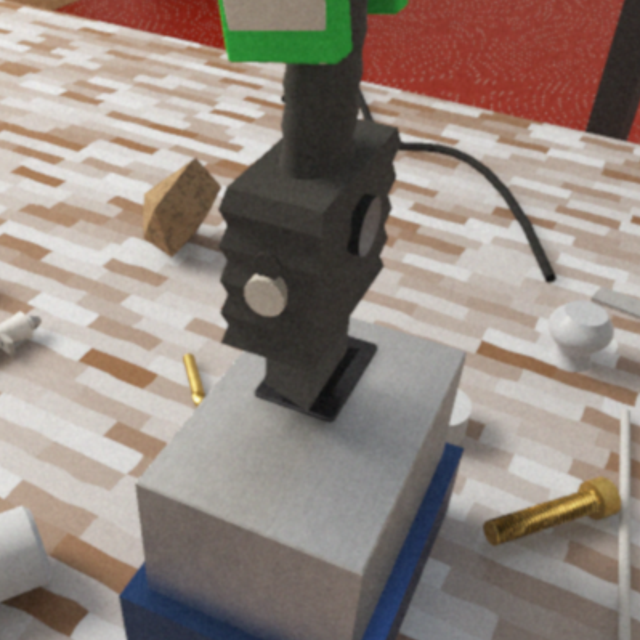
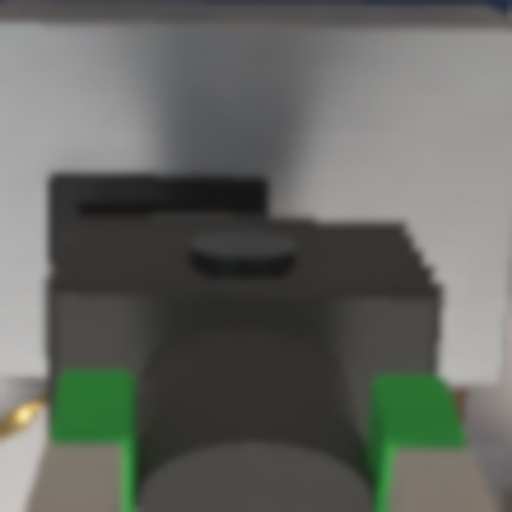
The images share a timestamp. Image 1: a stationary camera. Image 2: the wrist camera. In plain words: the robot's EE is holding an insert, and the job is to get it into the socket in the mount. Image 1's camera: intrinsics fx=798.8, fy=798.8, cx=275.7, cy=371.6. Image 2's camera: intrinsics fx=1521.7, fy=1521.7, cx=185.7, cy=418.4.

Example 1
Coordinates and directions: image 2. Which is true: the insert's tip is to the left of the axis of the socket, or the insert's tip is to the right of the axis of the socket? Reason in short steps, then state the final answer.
Leading end at (231, 258), socket at (157, 247)
Gap along the axis ≈ 7.2 mm
Pushed straight in, it lands at (230, 248)
Its miss has a component of 72.4 px to the right
Scale that way ≈ 5.58 px/mm
Offset = 72.4 / 5.58 = 13.0 mm
Answer: right
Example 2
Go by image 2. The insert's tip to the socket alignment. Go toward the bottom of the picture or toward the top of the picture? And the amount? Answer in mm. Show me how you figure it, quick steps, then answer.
Leading end at (231, 258), socket at (157, 247)
Gap along the axis ≈ 7.2 mm
Pushed straight in, it lands at (230, 248)
Its miss has a component of 0.8 px toward the bottom of the picture
Scale that way ≈ 5.47 px/mm
Offset = 0.8 / 5.47 = 0.1 mm
Answer: 0.1 mm up
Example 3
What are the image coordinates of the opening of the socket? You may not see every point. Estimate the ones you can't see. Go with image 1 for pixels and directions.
(318, 367)
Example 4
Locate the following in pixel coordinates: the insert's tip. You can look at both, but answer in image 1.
(302, 374)
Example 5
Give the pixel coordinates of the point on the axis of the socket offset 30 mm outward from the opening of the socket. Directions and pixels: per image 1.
(325, 287)
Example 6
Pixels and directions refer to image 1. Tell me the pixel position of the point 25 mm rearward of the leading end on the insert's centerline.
(307, 305)
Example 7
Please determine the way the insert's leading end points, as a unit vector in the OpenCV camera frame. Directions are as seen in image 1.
[-0.03, 0.76, 0.65]
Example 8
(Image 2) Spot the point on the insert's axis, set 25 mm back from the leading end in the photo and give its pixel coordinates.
(234, 295)
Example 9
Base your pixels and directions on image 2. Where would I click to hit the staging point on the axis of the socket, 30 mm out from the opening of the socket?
(153, 290)
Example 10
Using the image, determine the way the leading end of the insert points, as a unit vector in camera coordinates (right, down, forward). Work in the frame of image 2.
[0.00, -0.34, 0.94]
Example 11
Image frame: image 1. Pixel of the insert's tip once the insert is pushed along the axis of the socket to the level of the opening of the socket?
(301, 392)
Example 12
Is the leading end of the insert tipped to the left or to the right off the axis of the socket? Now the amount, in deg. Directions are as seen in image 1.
0°
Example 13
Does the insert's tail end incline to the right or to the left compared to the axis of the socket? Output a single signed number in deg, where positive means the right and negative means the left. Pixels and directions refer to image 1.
0
